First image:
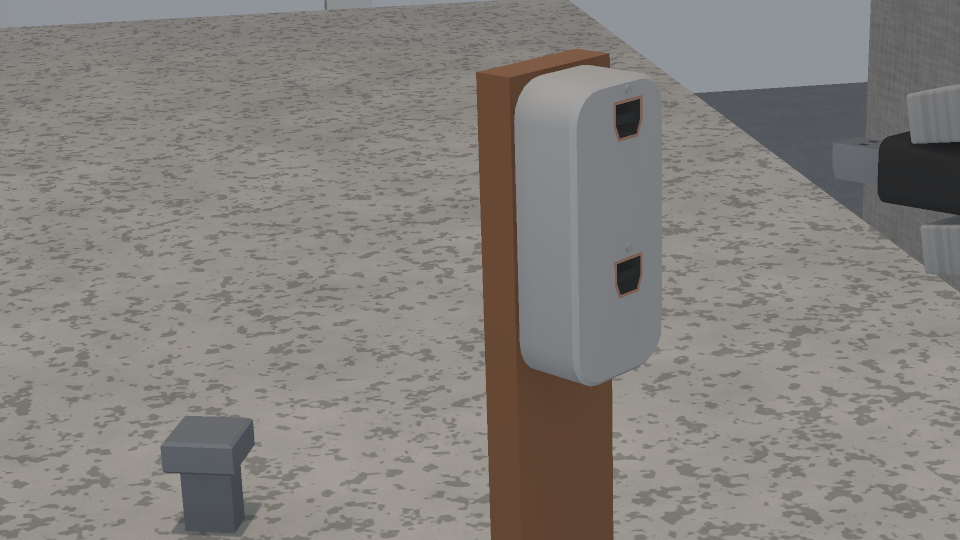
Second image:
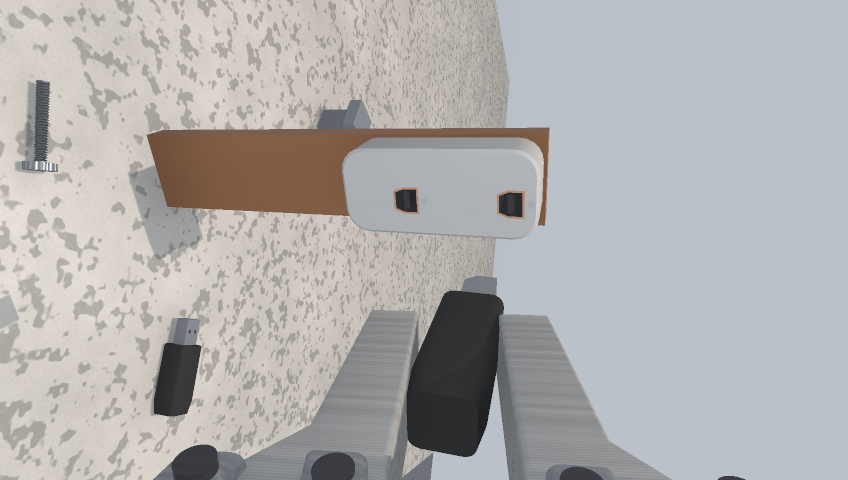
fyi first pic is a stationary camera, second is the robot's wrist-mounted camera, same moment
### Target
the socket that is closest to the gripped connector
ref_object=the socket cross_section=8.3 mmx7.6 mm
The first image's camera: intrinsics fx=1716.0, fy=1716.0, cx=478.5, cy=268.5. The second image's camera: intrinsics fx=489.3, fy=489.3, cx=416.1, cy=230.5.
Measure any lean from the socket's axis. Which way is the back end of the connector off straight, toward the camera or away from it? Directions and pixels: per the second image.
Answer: Toward the camera, by 3°.

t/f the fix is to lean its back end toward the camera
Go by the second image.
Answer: false

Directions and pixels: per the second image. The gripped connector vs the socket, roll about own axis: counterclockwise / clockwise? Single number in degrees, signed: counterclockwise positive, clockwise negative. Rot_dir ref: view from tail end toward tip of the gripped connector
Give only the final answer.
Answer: -2

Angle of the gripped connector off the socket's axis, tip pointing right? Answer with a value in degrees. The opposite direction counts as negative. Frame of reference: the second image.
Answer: -1

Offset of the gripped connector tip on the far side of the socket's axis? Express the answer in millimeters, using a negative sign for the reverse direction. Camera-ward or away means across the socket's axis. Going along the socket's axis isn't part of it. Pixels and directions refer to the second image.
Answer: 1.2

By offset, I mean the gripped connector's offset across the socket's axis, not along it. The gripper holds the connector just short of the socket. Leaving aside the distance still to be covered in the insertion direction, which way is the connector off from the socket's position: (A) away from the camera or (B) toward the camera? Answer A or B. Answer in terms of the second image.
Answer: A
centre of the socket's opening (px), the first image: (628, 119)
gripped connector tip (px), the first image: (843, 157)
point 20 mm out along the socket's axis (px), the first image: (702, 131)
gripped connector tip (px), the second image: (480, 291)
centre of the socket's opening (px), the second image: (510, 204)
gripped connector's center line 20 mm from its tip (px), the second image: (466, 339)
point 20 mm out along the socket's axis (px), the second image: (502, 229)
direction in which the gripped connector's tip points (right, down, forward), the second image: [0.26, -0.36, 0.90]
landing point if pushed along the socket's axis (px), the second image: (508, 207)
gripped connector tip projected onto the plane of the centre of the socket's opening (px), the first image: (631, 121)
